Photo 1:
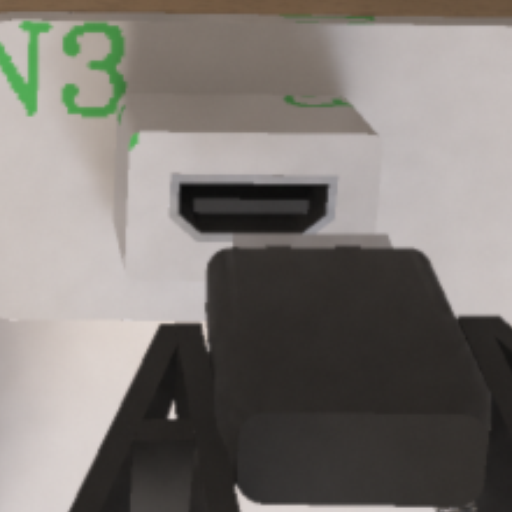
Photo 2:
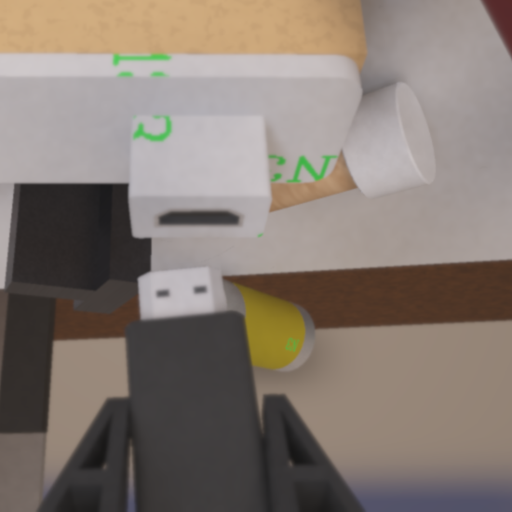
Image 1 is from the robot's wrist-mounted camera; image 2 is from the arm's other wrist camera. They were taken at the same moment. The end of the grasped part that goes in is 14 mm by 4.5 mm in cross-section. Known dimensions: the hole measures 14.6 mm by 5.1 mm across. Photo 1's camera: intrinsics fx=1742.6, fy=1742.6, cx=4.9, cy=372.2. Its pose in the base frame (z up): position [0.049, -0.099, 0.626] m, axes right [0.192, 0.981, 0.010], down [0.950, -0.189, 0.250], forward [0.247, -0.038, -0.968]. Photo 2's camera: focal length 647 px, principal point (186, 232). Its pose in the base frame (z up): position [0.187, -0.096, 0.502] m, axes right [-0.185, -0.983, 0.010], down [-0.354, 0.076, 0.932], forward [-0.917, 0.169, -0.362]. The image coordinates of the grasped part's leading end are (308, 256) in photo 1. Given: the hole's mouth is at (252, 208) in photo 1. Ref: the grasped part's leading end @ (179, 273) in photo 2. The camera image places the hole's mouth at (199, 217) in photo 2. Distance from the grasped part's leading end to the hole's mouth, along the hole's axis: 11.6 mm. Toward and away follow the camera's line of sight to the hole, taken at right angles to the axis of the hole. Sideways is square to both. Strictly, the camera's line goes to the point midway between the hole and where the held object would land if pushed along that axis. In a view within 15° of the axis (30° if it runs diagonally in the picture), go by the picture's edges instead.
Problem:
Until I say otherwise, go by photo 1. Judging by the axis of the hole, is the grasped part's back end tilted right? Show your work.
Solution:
Leading end at (308, 256)
30 mm back along its center line: (340, 380)
If it were straight, that would be at (376, 376)
The difference has a component of 33.0 px left
At about 13.35 px/mm, that's 33.0 / 13.35 = 2.5 mm
Its back end leans asin(2.5 / 30) = 5° that way, so its leading end points right
So: no
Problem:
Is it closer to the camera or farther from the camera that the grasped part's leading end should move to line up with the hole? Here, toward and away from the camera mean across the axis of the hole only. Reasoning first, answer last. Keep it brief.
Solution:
Photo 1: leading end at (308, 256), hole at (252, 208)
Photo 2: leading end at (179, 273), hole at (199, 217)
Let g be the gap along the axis, d the offset away from photo 1's camera, and s the offset to the right in photo 1
s ≈ 2.5 mm
In photo 1 it looks 6.3 mm out along the axis: 0.31 g + 0.95 d - 0.02 s = 6.3
In photo 2 it looks 9.4 mm out along the axis: 0.87 g - 0.44 d + 0.23 s = 9.4
Solving: g = 11.6 mm, d = 2.9 mm
So: closer
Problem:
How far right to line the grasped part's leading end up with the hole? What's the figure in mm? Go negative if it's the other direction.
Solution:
-2.5
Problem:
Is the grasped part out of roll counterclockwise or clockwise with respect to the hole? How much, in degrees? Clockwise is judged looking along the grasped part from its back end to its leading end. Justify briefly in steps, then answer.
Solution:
Across its leading end, its midline runs from (232, 256) to (385, 257)
Matched to the hole, that would run from (232, 254) to (385, 259)
So it's rolled about 2° counterclockwise
So: counterclockwise, 2°
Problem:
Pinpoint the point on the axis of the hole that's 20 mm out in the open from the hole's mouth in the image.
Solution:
(284, 272)
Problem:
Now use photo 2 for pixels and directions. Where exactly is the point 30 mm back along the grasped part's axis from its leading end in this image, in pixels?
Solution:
(198, 457)
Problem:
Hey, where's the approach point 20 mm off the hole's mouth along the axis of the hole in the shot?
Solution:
(201, 323)
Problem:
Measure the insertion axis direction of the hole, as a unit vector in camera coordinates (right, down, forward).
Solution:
[-0.01, -0.88, 0.47]
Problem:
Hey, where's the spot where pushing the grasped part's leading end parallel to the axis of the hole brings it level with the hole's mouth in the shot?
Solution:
(179, 214)
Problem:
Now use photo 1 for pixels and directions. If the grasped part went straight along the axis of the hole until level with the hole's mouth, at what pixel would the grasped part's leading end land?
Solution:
(288, 220)
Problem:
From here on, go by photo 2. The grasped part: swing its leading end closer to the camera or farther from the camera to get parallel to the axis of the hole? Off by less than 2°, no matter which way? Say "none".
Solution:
none
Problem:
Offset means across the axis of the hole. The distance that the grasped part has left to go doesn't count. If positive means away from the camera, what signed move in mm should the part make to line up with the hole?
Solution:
+1.3 mm
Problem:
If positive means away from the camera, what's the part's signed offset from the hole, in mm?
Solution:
-1.3 mm
